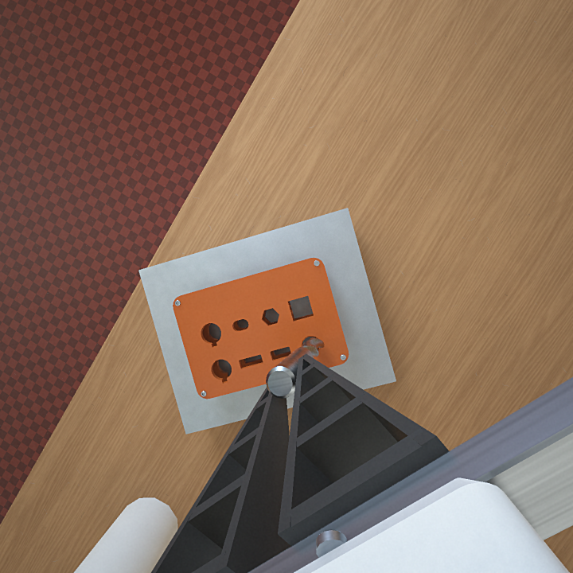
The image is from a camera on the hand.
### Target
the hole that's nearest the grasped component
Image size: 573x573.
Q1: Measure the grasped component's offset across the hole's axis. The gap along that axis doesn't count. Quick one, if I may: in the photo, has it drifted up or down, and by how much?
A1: Up, 3 mm

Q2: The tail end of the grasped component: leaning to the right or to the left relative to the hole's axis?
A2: Left

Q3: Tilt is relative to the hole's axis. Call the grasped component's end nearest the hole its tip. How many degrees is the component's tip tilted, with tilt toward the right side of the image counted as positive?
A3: 10°

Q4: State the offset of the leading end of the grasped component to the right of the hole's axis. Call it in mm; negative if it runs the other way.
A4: +5

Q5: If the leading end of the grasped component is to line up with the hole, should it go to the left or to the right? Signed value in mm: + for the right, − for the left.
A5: -5

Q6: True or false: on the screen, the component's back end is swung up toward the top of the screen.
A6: True

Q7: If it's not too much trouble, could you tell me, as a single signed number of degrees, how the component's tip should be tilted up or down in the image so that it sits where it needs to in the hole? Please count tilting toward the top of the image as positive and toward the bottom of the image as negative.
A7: +4°
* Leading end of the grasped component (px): (317, 342)
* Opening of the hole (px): (311, 345)
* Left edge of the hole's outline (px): (302, 345)
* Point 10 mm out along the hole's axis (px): (311, 348)
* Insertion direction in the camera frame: [0.06, -0.03, 1.00]
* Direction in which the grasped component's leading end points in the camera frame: [0.24, 0.05, 0.97]

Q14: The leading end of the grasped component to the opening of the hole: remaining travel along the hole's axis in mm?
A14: Unclear when looking along the axis: roughly 0 to 11 mm. A look from the side would help.
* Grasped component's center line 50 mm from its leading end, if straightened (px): (320, 362)
